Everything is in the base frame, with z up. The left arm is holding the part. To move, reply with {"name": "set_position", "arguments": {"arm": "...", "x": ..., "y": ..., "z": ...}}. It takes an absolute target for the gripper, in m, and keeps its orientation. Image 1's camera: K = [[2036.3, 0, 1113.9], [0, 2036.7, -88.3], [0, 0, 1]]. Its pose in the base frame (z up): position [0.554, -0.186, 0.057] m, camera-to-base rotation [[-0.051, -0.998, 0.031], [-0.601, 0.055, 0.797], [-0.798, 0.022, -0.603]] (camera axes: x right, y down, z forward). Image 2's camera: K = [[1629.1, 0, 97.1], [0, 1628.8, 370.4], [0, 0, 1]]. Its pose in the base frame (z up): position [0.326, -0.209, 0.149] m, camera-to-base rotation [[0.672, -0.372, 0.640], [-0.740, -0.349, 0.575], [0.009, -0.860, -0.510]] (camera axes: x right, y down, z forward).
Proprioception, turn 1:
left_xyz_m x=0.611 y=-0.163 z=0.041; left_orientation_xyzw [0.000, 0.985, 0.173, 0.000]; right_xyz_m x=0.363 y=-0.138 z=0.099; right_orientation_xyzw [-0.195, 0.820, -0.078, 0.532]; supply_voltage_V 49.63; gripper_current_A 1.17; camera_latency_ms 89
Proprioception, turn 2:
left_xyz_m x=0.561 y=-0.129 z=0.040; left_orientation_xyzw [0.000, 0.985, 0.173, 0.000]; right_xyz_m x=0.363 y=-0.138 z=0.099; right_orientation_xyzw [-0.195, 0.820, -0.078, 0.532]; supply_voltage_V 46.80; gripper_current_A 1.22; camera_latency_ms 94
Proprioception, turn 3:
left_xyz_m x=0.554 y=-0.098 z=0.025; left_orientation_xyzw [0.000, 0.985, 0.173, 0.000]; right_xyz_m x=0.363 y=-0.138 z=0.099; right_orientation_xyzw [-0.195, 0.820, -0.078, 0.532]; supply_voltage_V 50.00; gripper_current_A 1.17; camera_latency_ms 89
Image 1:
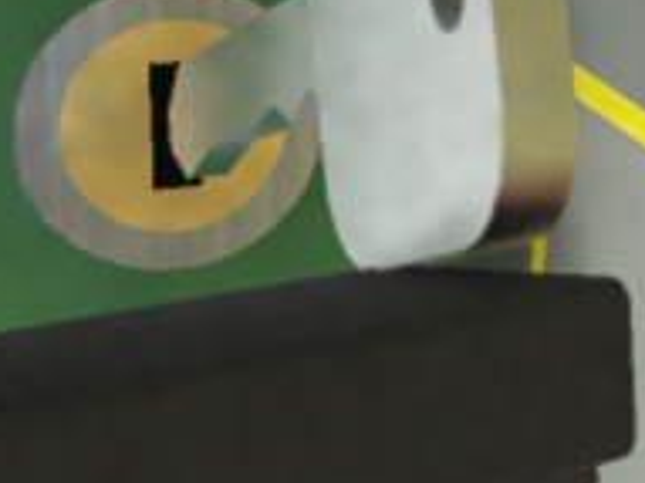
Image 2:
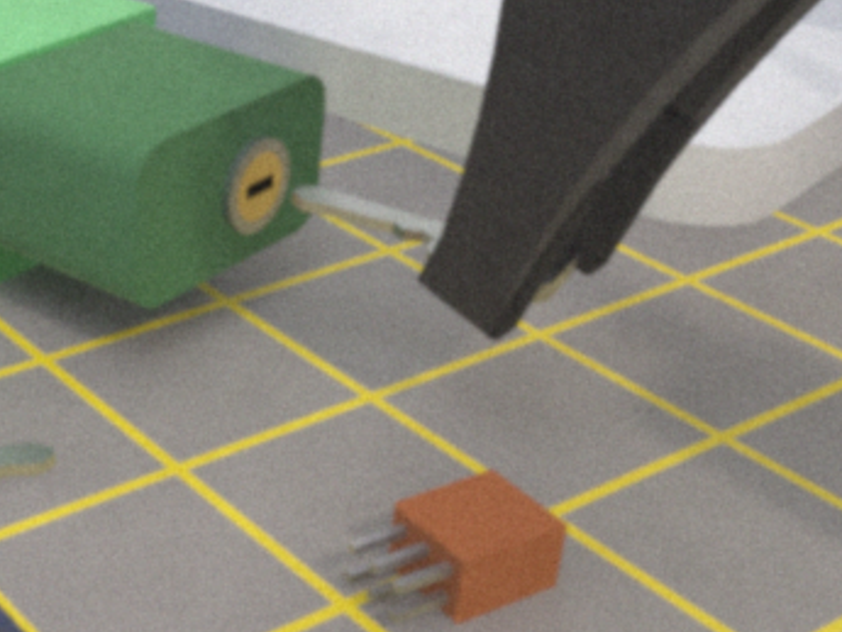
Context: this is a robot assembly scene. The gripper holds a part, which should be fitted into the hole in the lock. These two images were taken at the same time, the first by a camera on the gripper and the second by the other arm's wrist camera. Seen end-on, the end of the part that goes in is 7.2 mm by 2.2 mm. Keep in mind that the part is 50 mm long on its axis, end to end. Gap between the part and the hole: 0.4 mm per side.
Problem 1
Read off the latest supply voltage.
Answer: 50.00 V
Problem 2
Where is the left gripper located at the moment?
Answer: x=0.554 y=-0.098 z=0.025
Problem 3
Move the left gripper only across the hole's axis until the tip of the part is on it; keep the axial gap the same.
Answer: {"name": "set_position", "arguments": {"arm": "left", "x": 0.554, "y": -0.098, "z": 0.024}}
